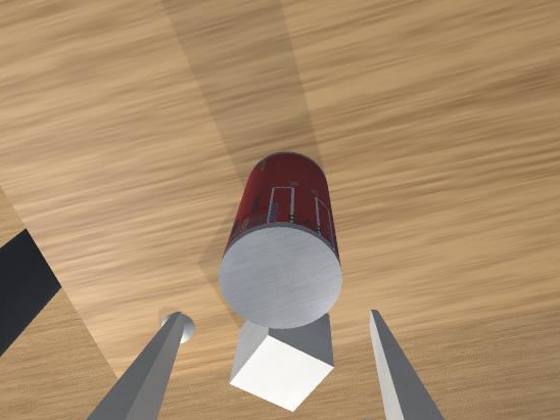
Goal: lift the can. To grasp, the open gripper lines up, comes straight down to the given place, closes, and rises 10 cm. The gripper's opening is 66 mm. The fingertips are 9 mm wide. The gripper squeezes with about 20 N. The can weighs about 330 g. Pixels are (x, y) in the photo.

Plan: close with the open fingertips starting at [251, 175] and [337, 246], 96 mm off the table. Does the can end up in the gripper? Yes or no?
No
